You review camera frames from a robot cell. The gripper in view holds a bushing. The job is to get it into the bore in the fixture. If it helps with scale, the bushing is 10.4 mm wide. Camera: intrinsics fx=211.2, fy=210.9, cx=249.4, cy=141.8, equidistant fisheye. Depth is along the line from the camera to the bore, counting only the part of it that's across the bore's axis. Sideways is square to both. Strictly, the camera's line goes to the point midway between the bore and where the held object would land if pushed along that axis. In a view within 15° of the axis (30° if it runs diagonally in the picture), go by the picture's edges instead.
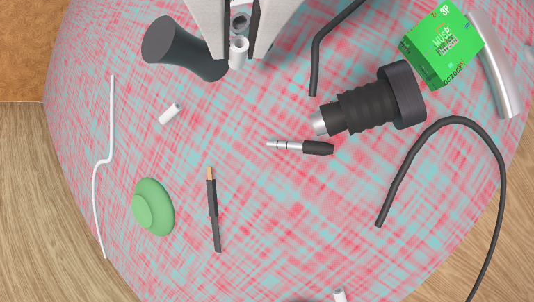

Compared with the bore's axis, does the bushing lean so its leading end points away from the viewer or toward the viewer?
away
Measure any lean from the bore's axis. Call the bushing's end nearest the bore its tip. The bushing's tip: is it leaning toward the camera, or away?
away
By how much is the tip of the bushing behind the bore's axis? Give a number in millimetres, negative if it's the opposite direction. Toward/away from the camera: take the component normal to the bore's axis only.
-23.0
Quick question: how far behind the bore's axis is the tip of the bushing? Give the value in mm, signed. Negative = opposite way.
-23.0
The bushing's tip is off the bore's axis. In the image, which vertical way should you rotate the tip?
Up
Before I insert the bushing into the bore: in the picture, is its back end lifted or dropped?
Lifted
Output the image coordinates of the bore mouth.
(239, 22)
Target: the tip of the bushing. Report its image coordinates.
(236, 62)
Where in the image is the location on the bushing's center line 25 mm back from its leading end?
(239, 45)
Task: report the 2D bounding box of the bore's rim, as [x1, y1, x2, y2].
[232, 15, 246, 29]
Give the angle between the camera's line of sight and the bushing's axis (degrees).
22°
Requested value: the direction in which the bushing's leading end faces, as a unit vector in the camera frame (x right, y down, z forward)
[-0.11, 0.00, 0.99]
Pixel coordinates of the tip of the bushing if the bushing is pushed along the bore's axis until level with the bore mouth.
(240, 64)
